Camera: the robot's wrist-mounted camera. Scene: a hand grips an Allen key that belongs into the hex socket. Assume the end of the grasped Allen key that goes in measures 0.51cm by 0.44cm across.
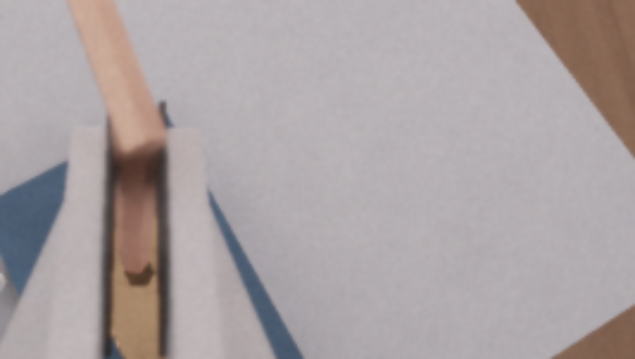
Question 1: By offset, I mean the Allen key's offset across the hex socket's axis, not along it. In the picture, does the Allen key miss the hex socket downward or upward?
It misses downward in the picture.
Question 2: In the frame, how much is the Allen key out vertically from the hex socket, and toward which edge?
1 mm, toward the bottom edge
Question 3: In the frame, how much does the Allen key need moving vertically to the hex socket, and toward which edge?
1 mm, toward the top edge
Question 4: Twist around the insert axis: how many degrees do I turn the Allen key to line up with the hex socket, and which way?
7.7°, counterclockwise
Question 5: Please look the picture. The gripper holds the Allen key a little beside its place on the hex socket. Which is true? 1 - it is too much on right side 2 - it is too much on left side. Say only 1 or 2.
2
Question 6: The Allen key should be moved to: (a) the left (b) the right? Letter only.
b
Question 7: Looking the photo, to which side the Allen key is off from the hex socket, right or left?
Left
